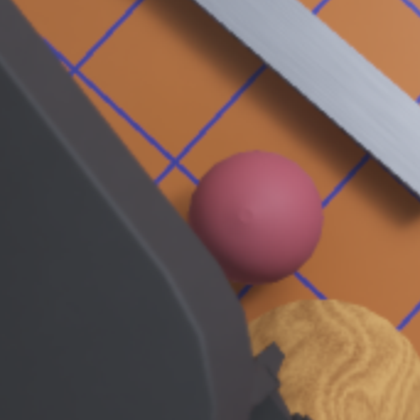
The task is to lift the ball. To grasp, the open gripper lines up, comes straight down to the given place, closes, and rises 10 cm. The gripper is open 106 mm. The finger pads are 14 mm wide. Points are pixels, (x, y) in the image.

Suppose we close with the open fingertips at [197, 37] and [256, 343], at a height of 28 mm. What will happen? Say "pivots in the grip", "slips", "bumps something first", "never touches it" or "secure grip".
secure grip
